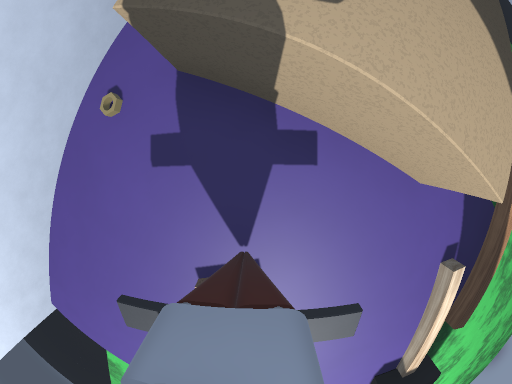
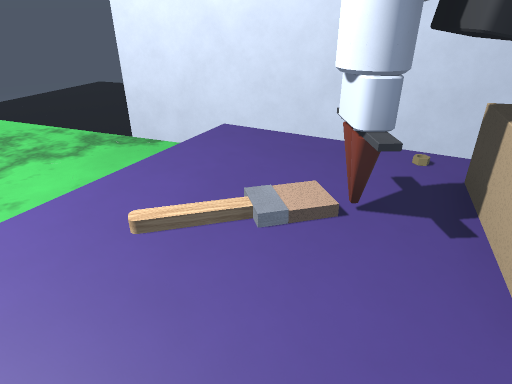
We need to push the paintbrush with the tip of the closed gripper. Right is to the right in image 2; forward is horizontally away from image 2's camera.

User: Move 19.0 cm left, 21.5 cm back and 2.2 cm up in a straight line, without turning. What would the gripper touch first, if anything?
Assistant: The paintbrush
